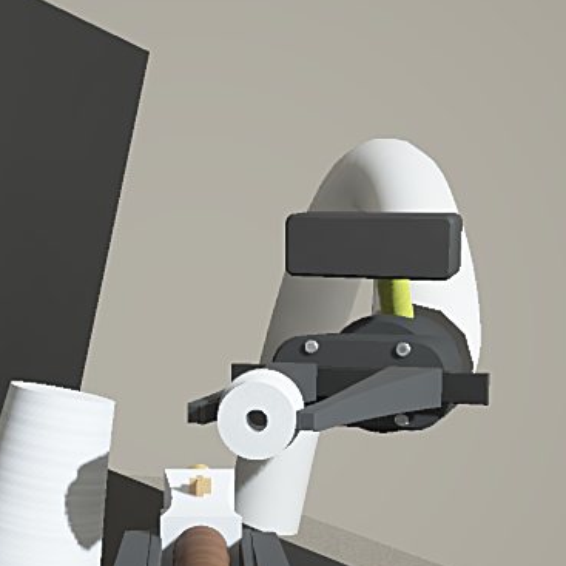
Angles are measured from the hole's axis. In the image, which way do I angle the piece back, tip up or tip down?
Tip down

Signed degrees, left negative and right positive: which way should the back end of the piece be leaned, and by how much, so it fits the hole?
-8°

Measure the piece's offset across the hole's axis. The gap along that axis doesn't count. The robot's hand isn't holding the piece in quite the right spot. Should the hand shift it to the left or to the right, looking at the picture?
It should shift it to the right.

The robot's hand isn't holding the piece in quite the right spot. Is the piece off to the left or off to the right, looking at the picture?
It's off to the left.

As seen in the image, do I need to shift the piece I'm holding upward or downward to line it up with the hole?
upward

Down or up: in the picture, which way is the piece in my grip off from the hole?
down
